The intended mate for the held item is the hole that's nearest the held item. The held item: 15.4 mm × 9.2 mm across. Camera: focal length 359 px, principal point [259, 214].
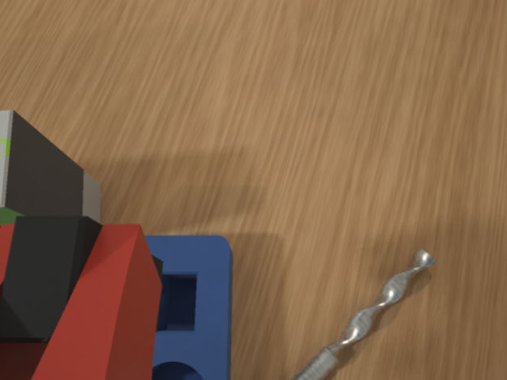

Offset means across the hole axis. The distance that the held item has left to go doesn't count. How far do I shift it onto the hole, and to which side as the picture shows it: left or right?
2 mm to the left
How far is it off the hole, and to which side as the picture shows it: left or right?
2 mm to the right
